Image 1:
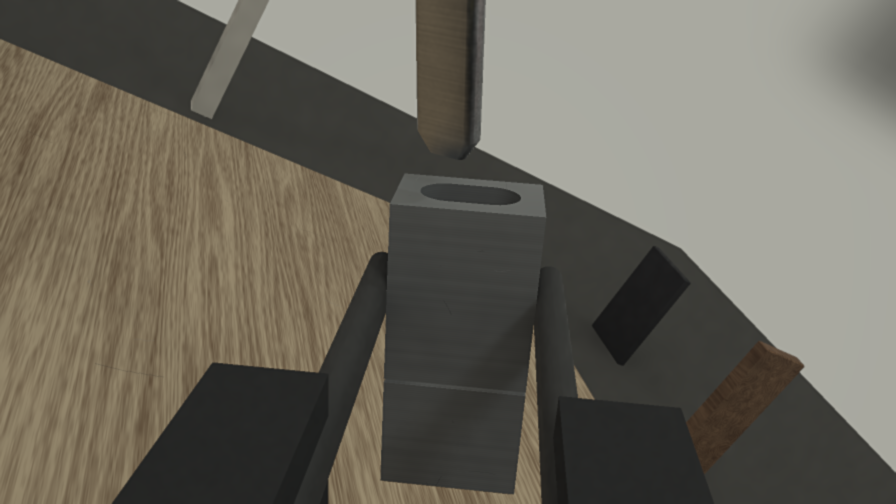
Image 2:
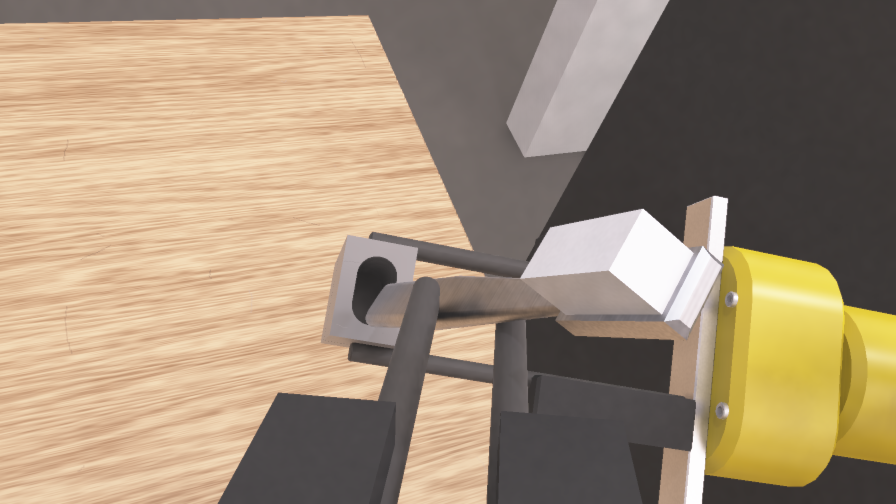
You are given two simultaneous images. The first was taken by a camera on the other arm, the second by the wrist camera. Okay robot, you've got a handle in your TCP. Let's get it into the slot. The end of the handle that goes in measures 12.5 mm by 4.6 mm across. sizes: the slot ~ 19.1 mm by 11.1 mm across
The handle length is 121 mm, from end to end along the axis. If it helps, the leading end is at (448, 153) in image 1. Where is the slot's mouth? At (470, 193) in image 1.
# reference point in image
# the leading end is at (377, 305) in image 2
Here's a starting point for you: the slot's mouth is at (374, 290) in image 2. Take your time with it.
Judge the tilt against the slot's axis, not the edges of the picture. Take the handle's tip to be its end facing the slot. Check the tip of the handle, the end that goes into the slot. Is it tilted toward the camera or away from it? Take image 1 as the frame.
Away from it

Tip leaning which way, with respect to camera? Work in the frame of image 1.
Away from the camera.

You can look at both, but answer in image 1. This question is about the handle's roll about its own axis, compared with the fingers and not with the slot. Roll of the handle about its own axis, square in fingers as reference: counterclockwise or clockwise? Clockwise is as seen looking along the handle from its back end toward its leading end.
Clockwise

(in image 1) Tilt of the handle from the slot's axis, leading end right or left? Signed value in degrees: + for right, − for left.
2

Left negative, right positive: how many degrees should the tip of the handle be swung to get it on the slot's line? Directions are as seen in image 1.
-2°

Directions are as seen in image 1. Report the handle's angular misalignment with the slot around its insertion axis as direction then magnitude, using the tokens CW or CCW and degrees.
CW 24

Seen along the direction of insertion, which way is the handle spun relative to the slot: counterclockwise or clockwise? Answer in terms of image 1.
It's spun clockwise.

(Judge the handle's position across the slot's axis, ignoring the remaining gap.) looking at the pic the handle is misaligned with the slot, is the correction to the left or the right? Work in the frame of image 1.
to the right
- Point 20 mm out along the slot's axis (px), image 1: (478, 87)
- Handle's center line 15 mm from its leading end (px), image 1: (449, 75)
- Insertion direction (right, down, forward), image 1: [-0.06, 0.93, 0.37]
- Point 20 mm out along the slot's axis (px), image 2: (383, 282)
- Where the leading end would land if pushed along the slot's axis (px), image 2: (374, 307)
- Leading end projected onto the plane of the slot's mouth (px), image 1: (445, 192)
